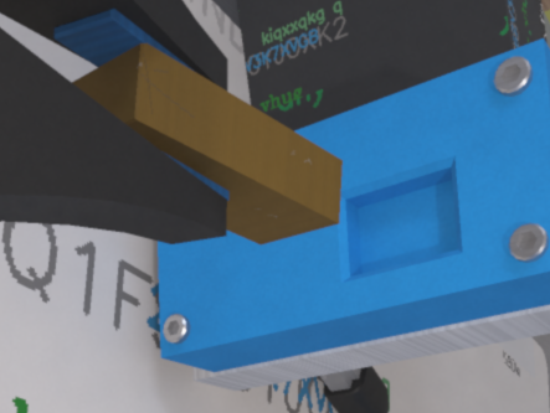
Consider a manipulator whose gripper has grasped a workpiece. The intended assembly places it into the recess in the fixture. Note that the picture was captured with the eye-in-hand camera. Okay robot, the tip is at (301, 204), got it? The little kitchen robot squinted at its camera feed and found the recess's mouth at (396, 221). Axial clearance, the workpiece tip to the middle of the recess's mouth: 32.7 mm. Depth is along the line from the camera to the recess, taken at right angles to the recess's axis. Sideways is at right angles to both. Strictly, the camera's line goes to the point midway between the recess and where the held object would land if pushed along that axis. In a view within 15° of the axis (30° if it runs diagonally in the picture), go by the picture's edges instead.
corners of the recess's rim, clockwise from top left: (342, 197), (448, 164), (455, 247), (346, 275)
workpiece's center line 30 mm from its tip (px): (156, 130)
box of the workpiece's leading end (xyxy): [262, 161, 343, 245]
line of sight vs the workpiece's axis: 46°
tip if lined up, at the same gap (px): (307, 158)
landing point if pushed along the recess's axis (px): (390, 260)
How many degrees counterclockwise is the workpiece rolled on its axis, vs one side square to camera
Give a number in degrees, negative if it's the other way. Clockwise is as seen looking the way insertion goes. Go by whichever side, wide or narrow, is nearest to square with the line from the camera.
32
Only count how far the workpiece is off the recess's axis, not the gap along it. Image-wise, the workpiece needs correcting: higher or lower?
Higher
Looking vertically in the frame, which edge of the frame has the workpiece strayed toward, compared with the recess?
The bottom edge
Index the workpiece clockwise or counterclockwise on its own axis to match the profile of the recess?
counterclockwise
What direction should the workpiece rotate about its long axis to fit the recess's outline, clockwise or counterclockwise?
counterclockwise
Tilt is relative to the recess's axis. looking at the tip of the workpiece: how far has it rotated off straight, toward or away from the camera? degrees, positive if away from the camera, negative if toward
-9°
